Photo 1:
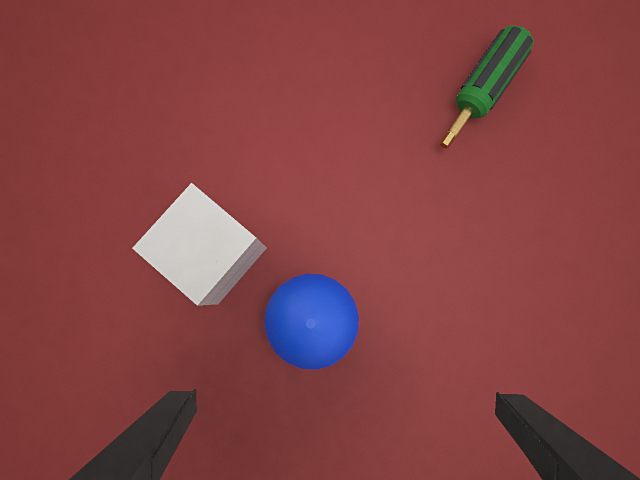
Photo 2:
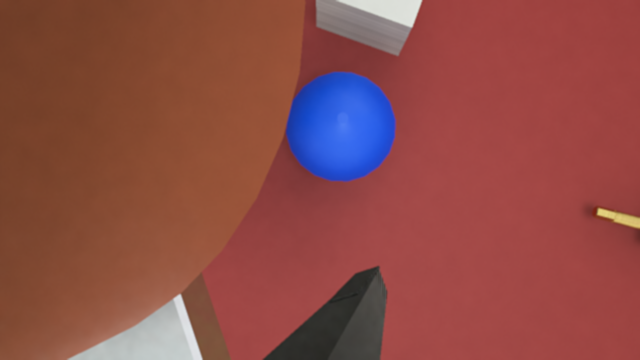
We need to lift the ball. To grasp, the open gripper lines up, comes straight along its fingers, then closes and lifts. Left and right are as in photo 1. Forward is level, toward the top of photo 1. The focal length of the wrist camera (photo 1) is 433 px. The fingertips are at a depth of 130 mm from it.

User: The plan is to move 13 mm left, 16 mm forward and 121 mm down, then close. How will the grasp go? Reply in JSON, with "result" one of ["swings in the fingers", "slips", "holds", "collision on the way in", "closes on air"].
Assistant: {"result": "holds"}

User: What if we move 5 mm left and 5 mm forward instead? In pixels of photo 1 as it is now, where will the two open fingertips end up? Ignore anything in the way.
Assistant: [180, 383] and [477, 386]

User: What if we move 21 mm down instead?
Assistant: [213, 386] and [471, 388]
